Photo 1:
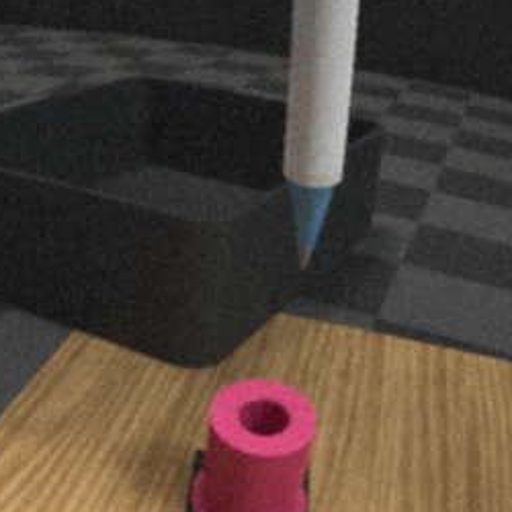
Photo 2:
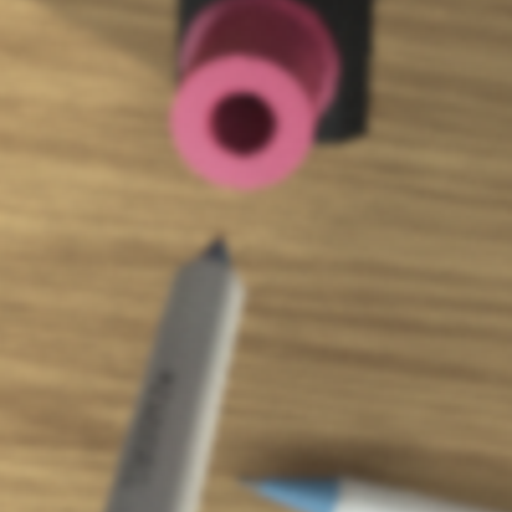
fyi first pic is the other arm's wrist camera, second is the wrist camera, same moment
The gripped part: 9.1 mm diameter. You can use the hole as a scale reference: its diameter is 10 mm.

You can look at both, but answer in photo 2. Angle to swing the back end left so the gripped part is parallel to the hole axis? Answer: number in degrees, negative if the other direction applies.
0
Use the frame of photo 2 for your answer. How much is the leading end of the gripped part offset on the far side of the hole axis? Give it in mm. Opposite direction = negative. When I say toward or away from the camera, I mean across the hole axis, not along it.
2
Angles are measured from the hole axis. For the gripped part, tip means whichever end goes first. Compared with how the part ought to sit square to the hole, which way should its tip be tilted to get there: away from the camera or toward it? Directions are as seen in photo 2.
Toward it
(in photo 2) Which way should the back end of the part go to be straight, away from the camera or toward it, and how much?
Away from the camera, 2 degrees.
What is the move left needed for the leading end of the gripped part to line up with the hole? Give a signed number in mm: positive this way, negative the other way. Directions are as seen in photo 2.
1
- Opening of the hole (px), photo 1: (263, 416)
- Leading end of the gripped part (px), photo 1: (302, 267)
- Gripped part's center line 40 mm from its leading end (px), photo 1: (323, 37)
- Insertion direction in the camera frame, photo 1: [0.01, 0.75, 0.66]
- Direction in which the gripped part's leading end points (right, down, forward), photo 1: [0.05, 0.76, 0.64]
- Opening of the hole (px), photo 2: (241, 123)
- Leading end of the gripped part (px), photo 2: (220, 237)
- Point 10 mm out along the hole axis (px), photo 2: (234, 149)
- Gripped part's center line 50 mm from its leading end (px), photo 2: (175, 409)
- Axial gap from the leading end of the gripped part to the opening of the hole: 34 mm
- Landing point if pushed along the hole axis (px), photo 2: (247, 140)
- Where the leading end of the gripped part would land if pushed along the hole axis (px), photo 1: (277, 414)
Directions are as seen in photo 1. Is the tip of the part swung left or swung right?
It's swung right.
